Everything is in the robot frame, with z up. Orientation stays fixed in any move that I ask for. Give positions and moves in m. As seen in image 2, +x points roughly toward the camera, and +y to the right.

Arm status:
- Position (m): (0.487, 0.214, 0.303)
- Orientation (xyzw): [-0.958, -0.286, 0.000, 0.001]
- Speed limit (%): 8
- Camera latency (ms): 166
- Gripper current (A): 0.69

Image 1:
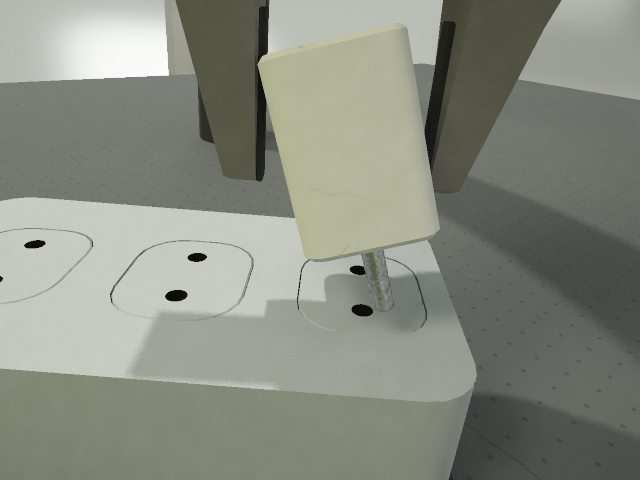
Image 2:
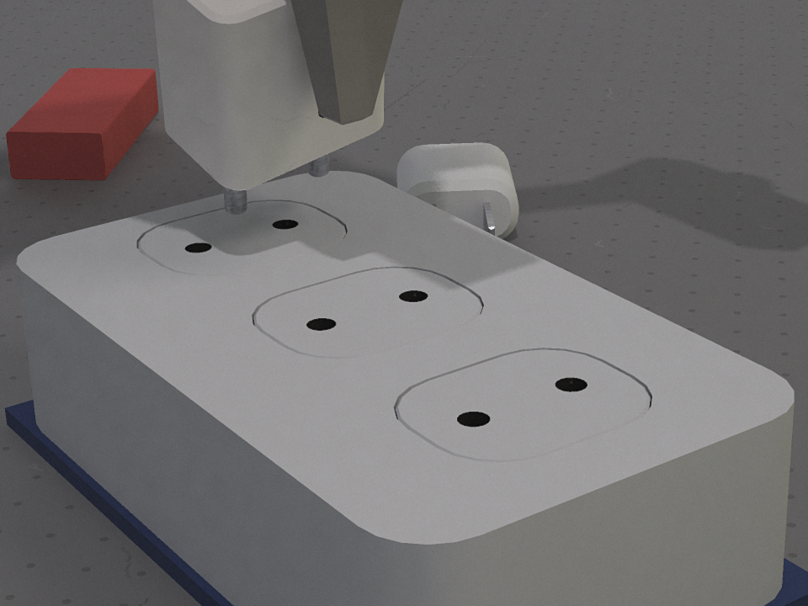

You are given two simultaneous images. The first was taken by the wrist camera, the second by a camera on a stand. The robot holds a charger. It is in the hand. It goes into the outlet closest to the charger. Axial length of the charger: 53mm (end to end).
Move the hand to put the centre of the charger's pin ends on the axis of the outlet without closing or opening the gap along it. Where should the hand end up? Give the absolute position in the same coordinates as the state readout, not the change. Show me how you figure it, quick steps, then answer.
Now at (0.487, 0.214, 0.303)
Move by (0.008, -0.007, 0.000)
x: 0.487 + 0.008 = 0.495
y: 0.214 - 0.007 = 0.207
z: 0.303 + 0.000 = 0.303
=> (0.495, 0.207, 0.303)
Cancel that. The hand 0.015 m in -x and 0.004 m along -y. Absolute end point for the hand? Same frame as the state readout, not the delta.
(0.472, 0.210, 0.303)
